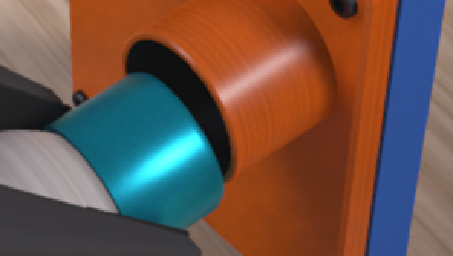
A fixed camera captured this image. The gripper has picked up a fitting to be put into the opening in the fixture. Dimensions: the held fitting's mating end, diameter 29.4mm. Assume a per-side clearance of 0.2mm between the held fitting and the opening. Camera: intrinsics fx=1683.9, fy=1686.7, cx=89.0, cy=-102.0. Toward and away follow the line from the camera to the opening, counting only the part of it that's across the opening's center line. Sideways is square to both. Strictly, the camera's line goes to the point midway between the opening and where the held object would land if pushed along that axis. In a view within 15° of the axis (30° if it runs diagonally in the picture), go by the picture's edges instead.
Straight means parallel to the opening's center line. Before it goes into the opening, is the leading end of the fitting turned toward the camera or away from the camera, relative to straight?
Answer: toward
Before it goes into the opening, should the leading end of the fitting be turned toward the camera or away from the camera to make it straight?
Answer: away
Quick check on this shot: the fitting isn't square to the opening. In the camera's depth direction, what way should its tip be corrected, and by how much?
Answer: Away from the camera, 9°
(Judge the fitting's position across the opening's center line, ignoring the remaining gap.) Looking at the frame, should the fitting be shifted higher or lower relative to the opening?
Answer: Higher
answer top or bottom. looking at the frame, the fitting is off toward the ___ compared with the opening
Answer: bottom
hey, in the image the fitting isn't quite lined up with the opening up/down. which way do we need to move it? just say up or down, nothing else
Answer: up
